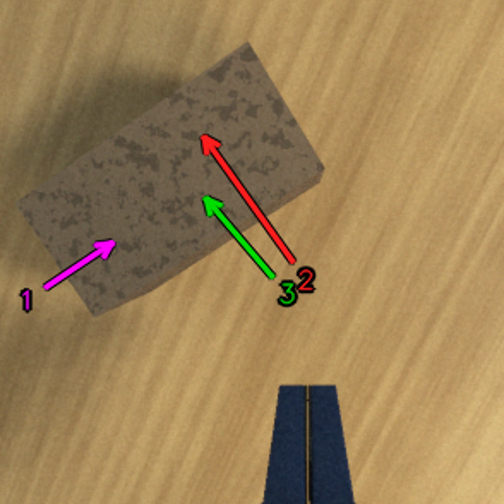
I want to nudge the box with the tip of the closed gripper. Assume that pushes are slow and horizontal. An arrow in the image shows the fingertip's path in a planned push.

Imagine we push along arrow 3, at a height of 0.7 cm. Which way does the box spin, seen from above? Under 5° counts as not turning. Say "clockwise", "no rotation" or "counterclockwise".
no rotation
